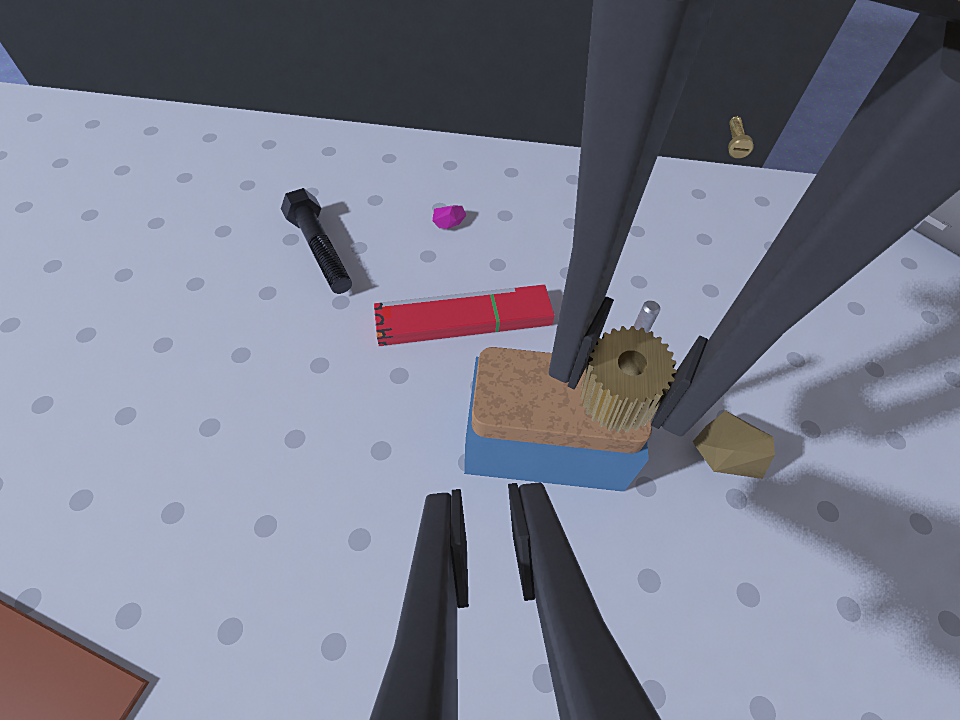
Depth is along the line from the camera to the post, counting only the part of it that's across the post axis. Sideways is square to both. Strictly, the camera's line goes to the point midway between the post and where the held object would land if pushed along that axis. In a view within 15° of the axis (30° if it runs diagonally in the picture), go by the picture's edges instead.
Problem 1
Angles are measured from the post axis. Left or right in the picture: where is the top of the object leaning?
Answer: Left
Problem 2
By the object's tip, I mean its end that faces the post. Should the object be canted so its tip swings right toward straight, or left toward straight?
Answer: Left
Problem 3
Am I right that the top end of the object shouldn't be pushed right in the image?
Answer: No
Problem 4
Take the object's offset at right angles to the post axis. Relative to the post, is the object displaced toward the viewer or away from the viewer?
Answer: Toward the viewer
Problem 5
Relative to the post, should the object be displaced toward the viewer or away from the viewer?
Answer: Away from the viewer
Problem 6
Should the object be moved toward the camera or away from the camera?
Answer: away from the camera
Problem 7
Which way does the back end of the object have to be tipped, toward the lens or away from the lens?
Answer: Away from the lens
